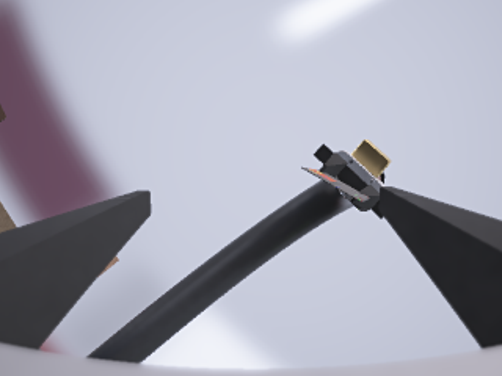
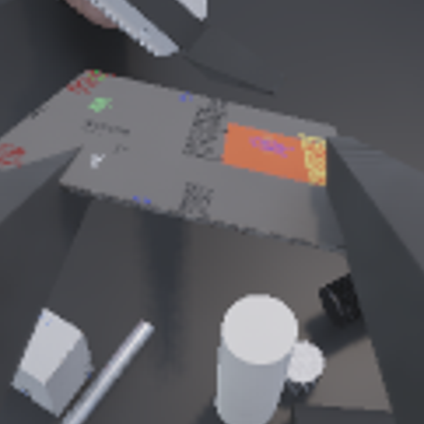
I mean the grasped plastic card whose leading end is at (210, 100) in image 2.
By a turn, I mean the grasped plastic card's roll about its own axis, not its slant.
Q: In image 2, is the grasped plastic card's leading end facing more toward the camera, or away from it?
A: Away

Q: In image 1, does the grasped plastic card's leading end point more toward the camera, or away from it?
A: Toward

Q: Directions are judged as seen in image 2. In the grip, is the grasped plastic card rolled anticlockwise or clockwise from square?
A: Clockwise

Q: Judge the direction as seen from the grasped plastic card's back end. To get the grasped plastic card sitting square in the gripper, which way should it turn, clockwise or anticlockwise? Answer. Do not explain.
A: Anticlockwise
